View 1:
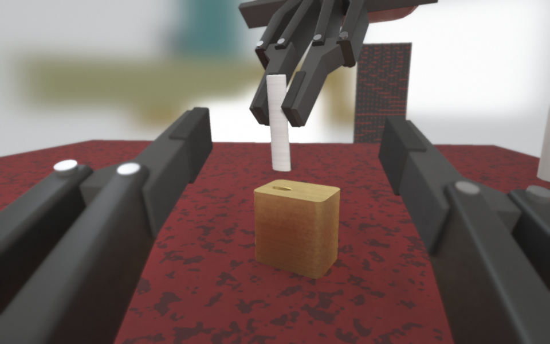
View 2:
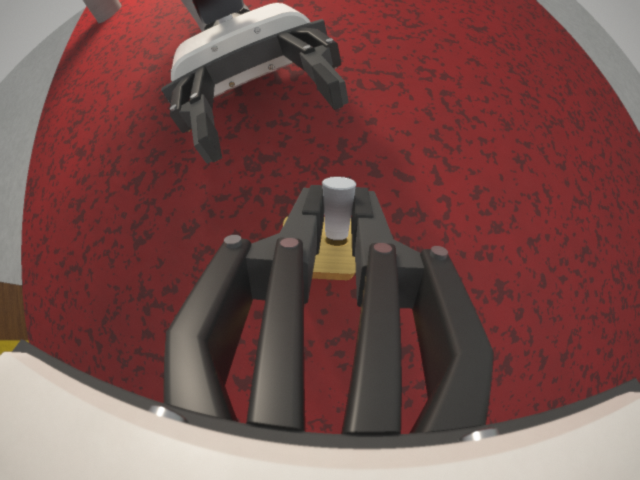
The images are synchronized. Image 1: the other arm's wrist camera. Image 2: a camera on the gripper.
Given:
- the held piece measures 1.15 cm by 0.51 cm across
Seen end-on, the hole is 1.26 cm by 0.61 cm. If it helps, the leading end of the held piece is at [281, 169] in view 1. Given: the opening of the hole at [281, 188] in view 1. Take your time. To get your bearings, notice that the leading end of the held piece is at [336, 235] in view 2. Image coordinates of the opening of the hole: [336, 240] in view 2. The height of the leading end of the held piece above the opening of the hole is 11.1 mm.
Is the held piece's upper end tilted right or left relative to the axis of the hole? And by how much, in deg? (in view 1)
Left, 3°

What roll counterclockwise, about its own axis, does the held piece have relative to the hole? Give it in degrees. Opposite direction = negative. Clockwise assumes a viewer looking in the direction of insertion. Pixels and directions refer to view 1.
0

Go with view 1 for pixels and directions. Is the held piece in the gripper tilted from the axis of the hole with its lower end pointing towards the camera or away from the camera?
Away

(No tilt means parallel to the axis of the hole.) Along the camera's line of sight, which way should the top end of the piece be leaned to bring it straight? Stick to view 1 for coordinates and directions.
Away from the camera
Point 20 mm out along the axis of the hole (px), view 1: [281, 154]
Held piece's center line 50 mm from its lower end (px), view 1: [276, 79]
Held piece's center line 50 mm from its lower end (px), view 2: [339, 185]
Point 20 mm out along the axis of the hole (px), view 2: [336, 231]
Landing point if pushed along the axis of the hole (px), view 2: [336, 240]
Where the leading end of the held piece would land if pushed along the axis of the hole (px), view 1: [281, 188]
